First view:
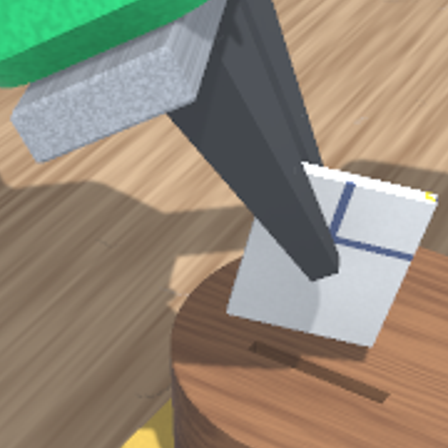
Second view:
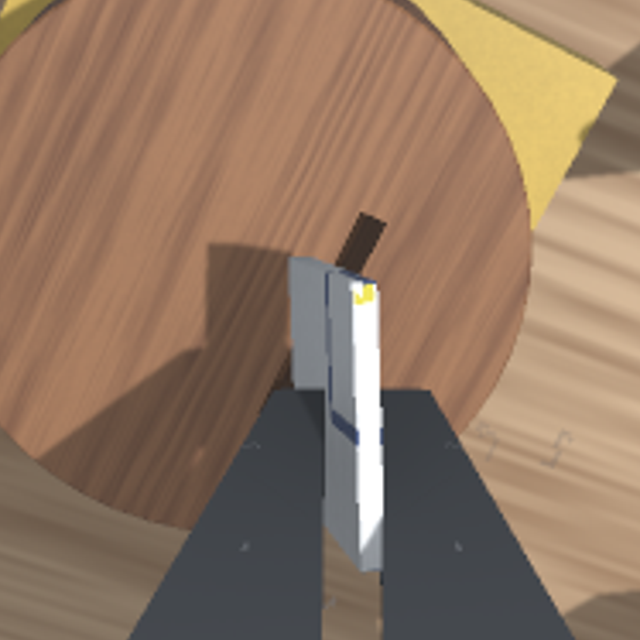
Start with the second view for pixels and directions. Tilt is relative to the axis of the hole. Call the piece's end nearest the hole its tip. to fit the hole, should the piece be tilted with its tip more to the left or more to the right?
right
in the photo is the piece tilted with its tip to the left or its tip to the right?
left
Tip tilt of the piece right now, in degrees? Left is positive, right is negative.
+9°
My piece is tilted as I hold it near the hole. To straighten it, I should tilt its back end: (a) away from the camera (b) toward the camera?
a
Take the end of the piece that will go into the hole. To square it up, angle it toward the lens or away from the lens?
Toward the lens
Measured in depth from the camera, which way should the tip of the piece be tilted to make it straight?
Toward the camera
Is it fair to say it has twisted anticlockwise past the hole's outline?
Yes
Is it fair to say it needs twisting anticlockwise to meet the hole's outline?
No
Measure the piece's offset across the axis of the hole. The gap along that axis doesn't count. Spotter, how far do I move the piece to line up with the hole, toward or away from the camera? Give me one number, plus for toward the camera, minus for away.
+3 mm
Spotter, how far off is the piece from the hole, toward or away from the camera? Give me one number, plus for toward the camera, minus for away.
-3 mm
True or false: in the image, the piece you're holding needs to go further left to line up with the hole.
False
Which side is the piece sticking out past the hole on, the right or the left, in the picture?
left
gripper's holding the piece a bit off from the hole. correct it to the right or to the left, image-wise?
to the right
